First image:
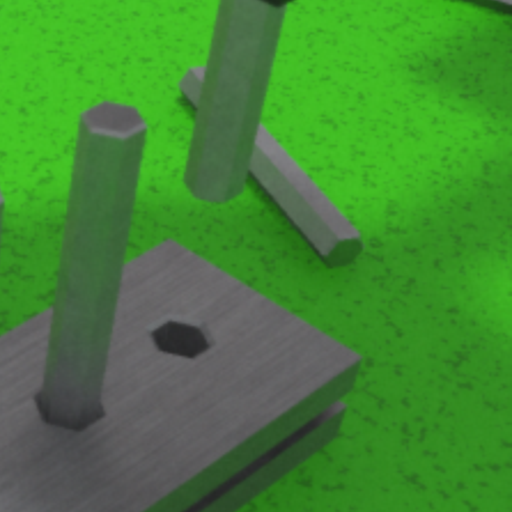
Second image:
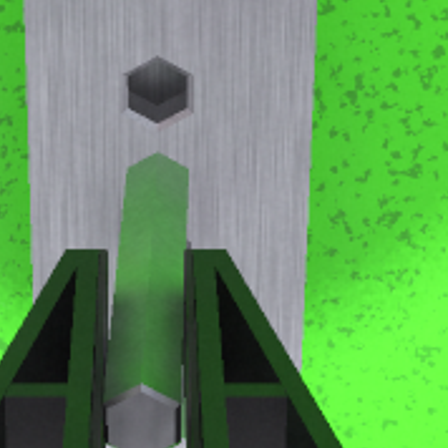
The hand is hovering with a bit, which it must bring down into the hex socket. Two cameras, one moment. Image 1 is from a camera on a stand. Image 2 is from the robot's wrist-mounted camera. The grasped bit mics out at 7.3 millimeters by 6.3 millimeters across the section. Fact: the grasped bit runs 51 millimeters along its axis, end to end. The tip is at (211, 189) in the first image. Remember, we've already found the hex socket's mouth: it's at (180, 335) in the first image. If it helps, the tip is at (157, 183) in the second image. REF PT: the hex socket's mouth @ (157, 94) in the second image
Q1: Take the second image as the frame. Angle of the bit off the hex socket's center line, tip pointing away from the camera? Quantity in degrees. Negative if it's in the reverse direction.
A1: 3
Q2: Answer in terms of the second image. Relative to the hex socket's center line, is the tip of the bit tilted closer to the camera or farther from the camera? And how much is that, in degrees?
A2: 3 degrees farther
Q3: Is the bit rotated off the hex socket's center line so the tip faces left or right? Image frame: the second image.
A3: right
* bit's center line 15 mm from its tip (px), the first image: (236, 79)
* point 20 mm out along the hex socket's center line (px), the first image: (206, 213)
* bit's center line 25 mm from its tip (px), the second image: (150, 286)
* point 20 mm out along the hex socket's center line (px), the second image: (158, 170)
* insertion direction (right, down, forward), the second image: [0.00, -0.50, 0.87]
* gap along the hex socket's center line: 0.023 m
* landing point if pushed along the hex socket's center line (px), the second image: (156, 93)
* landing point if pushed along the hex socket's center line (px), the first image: (181, 334)
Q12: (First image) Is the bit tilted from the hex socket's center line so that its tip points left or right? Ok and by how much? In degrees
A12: 0 degrees
